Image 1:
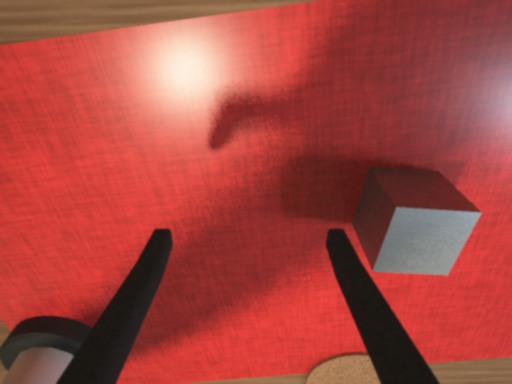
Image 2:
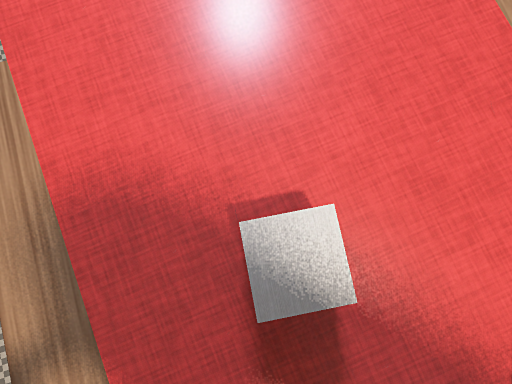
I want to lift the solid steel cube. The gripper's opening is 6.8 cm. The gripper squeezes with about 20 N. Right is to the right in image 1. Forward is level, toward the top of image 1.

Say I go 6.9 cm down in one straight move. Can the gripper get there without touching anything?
Yes.
